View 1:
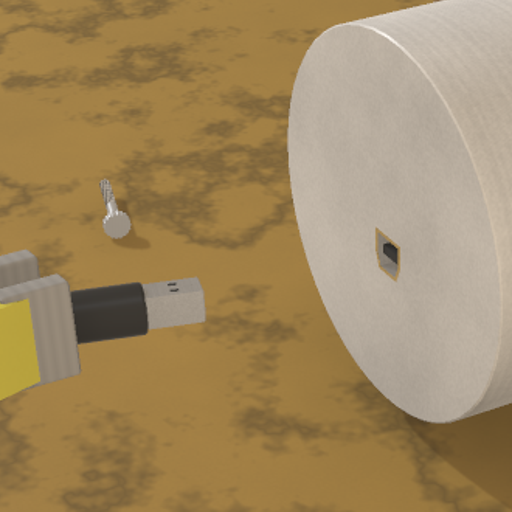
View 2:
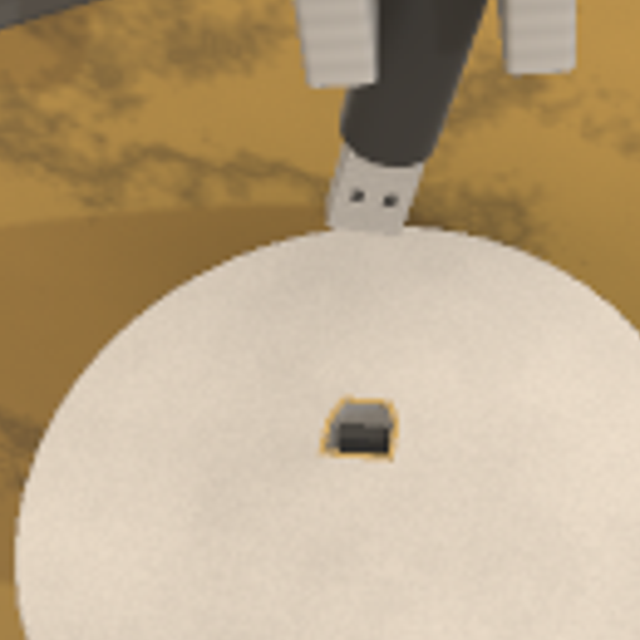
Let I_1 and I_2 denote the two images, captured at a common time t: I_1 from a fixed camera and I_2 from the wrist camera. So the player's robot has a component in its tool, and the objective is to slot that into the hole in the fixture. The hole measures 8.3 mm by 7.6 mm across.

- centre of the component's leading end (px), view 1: (202, 300)
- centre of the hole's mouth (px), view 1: (387, 256)
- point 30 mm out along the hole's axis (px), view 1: (261, 291)
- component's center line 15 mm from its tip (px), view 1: (129, 310)
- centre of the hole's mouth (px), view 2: (361, 428)
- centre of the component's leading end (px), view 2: (362, 208)
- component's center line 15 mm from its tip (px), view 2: (393, 112)
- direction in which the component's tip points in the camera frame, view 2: [-0.27, 0.71, 0.65]
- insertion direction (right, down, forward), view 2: [0.02, 0.74, 0.67]
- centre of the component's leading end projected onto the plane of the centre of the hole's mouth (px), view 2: (390, 426)
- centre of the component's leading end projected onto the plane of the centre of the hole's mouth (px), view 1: (378, 250)

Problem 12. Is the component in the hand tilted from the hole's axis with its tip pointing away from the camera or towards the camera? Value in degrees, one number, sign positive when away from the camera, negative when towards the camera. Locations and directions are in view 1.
-15.2

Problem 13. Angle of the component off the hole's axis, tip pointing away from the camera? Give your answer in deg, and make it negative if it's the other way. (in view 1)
-15.2

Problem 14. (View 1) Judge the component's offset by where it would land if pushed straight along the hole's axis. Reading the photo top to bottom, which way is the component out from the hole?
Toward the top

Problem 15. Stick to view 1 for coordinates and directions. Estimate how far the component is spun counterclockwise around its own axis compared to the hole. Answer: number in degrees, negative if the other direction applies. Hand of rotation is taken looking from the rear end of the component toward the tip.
10.2

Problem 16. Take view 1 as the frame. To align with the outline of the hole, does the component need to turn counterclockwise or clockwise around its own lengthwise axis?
clockwise

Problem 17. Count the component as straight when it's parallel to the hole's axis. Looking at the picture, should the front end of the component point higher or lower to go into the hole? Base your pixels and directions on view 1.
higher

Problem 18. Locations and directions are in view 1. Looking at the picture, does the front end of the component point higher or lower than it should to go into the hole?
lower

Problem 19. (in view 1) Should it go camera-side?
Yes.
